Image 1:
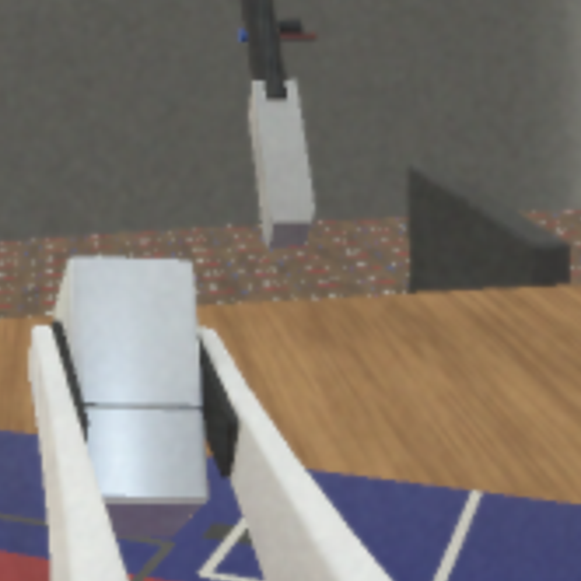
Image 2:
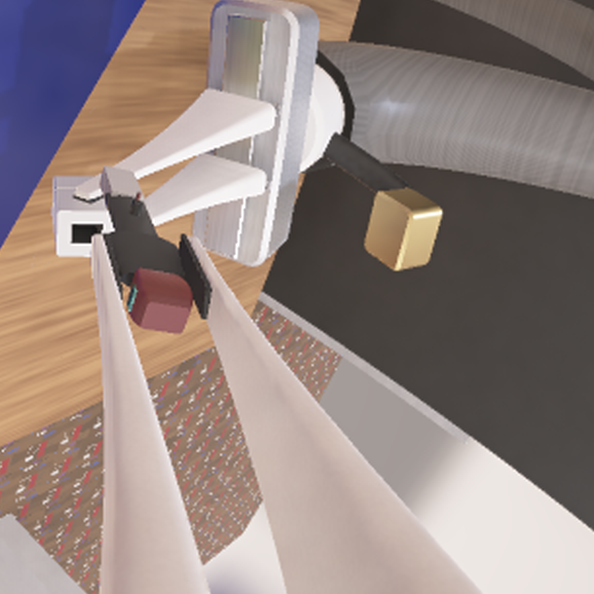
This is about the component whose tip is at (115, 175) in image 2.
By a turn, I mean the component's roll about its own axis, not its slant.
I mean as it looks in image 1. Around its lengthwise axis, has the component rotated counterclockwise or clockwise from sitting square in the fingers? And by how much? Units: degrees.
Counterclockwise, 10°

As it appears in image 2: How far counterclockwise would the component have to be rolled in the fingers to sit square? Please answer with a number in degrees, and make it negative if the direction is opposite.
10

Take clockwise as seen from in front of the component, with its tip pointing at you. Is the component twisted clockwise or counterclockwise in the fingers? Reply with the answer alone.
Counterclockwise

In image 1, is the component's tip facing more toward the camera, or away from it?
Toward
